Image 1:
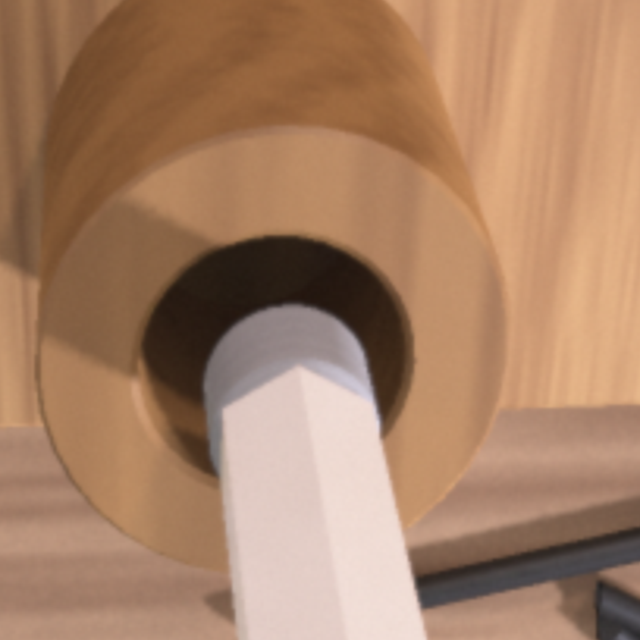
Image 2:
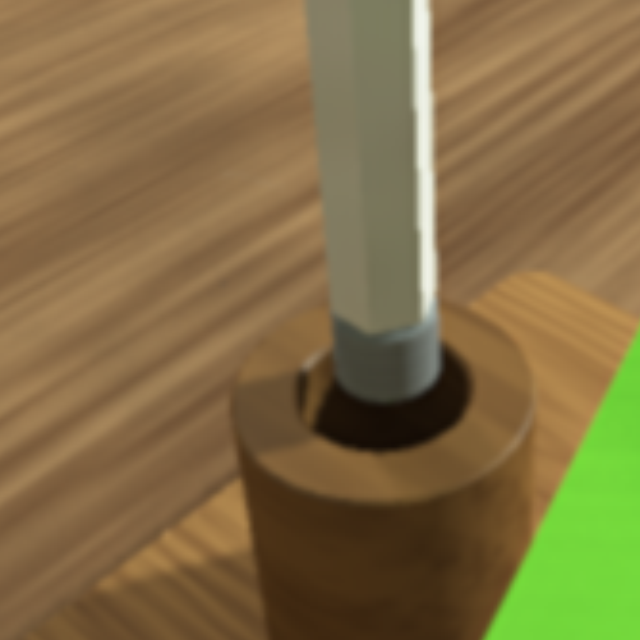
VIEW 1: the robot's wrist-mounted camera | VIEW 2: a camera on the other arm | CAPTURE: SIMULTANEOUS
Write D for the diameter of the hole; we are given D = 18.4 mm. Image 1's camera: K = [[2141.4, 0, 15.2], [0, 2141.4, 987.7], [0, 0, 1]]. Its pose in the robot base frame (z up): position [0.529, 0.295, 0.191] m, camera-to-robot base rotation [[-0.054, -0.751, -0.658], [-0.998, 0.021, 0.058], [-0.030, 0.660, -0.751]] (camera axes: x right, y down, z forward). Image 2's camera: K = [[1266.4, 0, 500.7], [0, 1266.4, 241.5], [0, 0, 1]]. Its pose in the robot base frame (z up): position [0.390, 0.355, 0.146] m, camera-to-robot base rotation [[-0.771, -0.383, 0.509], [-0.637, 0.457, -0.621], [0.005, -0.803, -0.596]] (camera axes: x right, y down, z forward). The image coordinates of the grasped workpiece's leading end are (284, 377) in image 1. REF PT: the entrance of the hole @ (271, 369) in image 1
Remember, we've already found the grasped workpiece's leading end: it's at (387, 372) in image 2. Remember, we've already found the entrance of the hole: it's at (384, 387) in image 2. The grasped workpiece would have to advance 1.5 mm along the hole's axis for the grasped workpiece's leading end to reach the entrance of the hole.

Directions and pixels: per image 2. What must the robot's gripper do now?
It's lined up and straight, so guide it straight in.
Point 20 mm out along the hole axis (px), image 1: (291, 512)
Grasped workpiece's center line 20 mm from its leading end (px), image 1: (308, 523)
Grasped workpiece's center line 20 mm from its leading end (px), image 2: (379, 219)
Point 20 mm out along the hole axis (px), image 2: (374, 236)
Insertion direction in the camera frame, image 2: [-0.01, 0.80, 0.60]
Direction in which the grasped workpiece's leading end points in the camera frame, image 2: [-0.01, 0.81, 0.59]
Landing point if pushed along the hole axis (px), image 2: (388, 383)
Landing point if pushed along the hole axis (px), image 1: (282, 367)
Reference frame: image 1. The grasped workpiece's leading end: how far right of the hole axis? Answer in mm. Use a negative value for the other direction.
0.8
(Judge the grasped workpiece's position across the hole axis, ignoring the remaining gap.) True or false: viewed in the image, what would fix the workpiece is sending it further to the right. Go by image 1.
False
